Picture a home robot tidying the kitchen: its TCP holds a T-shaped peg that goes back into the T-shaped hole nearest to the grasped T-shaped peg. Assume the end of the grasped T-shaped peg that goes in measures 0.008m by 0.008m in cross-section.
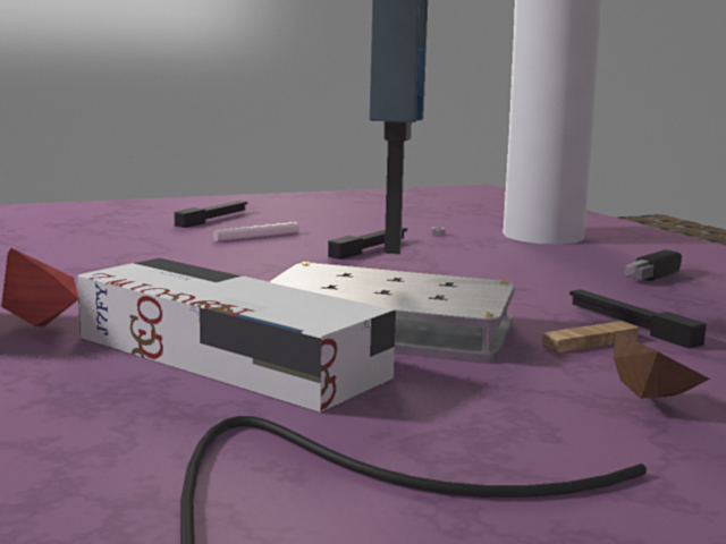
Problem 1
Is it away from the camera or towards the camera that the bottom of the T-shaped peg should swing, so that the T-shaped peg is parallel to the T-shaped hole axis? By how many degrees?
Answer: 1° away
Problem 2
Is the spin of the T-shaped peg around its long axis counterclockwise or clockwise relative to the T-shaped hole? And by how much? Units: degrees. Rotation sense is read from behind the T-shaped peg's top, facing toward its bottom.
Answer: Can't tell exactly from this view: somewhere between 22° clockwise and 11° counterclockwise. A closer look or another angle would help.
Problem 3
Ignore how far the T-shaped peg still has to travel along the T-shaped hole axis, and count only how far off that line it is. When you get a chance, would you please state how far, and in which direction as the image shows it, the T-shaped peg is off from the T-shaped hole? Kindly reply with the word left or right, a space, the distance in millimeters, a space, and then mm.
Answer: left 2.1 mm
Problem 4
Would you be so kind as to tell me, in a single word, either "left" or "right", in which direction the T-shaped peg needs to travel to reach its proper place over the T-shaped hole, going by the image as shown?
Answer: right
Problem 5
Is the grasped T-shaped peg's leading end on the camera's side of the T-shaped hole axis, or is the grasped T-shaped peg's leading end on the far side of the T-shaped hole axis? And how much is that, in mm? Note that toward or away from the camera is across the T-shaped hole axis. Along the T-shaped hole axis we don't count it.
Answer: Unclear from this view: probably between 5.0 mm to the camera's side and 5.0 mm to the far side. I'd look again from closer, or from another side.
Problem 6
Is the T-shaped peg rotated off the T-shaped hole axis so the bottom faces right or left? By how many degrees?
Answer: 0°
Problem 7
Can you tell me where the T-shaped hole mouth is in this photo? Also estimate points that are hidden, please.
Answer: x=396, y=279
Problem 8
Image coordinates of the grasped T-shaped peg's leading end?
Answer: x=393, y=252
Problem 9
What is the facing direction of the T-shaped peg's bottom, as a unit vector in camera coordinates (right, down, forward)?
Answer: [-0.02, 0.98, 0.21]
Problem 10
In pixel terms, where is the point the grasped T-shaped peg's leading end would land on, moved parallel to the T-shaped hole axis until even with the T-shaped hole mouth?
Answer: x=392, y=279
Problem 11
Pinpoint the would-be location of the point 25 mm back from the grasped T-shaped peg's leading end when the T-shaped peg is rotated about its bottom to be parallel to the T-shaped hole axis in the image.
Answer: x=395, y=203
